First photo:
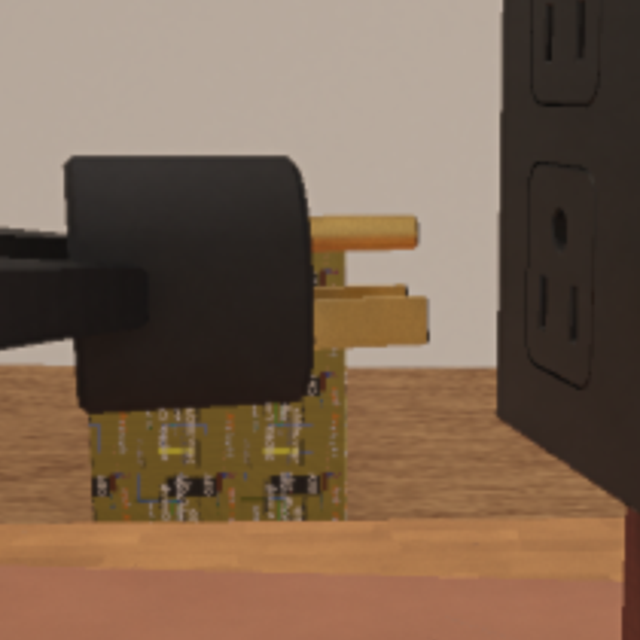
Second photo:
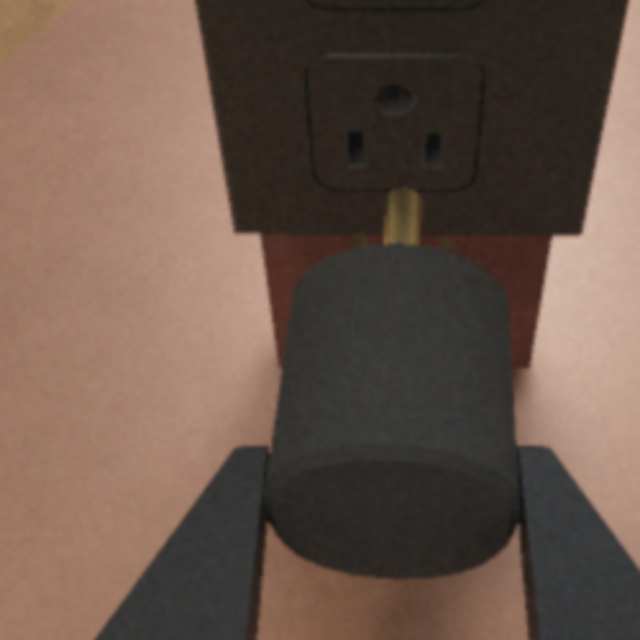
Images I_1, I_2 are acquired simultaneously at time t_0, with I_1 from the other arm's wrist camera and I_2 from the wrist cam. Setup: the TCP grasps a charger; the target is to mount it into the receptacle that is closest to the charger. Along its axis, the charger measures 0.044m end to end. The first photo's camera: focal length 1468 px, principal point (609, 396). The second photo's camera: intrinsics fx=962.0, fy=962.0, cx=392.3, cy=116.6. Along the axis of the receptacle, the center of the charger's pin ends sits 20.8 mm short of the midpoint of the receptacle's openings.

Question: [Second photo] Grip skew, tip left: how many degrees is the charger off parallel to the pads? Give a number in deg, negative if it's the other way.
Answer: -2
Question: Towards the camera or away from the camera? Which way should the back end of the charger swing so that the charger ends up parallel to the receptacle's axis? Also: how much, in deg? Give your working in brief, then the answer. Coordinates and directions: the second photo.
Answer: Tip at (403, 224)
30 mm back along its center line: (395, 412)
If it were straight, that would be at (404, 409)
The difference has a component of 2.3 px away from the camera
At about 4.39 px/mm, that's 2.3 / 4.39 = 0.5 mm
Its back end leans asin(0.5 / 30) = 1° that way, so its tip points towards the camera
Answer: Towards, 1 degree
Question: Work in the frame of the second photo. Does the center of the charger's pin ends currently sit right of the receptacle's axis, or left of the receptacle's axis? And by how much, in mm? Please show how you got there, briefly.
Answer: Tip at (403, 224), receptacle at (394, 127)
Gap along the axis ≈ 20.8 mm
Pushed straight in, it lands at (403, 127)
Its miss has a component of 8.8 px right
Scale that way ≈ 6.2 px/mm
Offset = 8.8 / 6.2 = 1.4 mm
Answer: Right, 1.4 mm
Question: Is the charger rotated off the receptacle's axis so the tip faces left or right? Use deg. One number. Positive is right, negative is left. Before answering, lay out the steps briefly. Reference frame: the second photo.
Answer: Tip at (403, 224)
30 mm back along its center line: (395, 412)
If it were straight, that would be at (404, 409)
The difference has a component of 8.3 px left
At about 8.18 px/mm, that's 8.3 / 8.18 = 1.0 mm
Its back end leans asin(1.0 / 30) = 2° that way, so its tip points right
Answer: +2
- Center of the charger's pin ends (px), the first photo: (417, 275)
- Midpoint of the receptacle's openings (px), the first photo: (558, 272)
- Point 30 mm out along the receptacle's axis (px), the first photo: (346, 275)
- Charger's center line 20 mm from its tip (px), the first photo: (266, 280)
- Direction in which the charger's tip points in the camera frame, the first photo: [0.94, -0.06, 0.34]
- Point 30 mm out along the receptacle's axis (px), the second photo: (393, 275)
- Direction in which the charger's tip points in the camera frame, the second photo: [0.04, -0.68, 0.73]
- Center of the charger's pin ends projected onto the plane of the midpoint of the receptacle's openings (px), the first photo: (561, 273)
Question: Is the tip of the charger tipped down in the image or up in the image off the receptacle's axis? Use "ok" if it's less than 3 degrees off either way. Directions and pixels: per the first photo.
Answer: ok
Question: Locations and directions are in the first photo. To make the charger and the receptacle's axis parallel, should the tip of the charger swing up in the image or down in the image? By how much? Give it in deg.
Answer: Down, 1 degree
